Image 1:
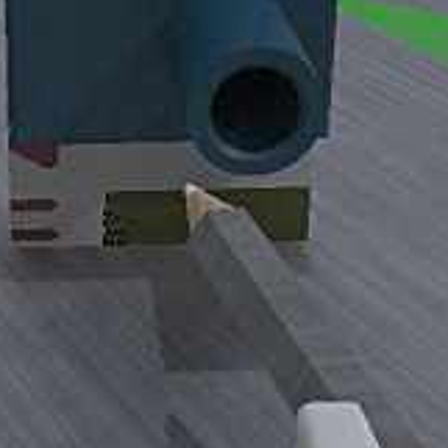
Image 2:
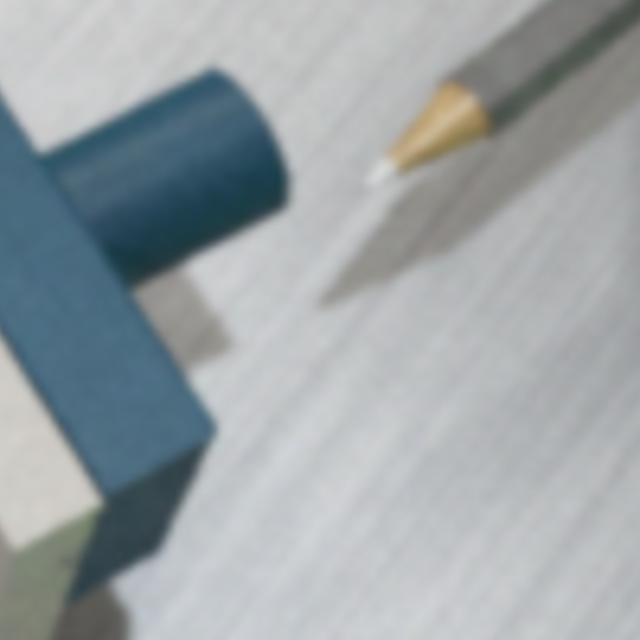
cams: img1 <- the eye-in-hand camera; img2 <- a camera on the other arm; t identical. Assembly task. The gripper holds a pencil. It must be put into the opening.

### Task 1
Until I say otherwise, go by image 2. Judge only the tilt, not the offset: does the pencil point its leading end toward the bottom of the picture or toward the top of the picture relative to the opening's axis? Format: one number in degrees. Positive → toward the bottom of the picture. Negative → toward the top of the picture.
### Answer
9
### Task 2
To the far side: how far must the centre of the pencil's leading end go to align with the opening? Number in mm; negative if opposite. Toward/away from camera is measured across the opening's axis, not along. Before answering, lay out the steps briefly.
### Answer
Image 2: leading end at [364, 188], opening at [245, 140]
Image 1: leading end at [188, 187], opening at [256, 112]
Let g be the gap along the axis, d the offset away from image 2's camera, and s the offset downward in image 2
s ≈ 10.8 mm
In image 2 it looks 9.0 mm out along the axis: 0.94 g - 0.35 d + 0.01 s = 9.0
In image 1 it looks 5.5 mm out along the axis: 0.39 g + 0.92 d - 0.1 s = 5.5
Solving: g = 10.5 mm, d = 2.7 mm
Answer: -2.7
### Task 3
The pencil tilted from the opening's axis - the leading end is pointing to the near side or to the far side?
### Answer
near side
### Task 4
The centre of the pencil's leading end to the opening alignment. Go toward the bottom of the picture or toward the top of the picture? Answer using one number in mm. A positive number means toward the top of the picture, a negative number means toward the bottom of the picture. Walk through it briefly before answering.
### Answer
Leading end at [364, 188], opening at [245, 140]
Gap along the axis ≈ 10.5 mm
Pushed straight in, it lands at [285, 230]
Its miss has a component of 99.1 px toward the bottom of the picture
Scale that way ≈ 9.15 px/mm
Offset = 99.1 / 9.15 = 10.8 mm
Answer: 10.8
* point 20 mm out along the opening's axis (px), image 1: [280, 174]
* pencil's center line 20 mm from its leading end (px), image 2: [493, 88]
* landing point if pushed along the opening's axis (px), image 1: [180, 155]
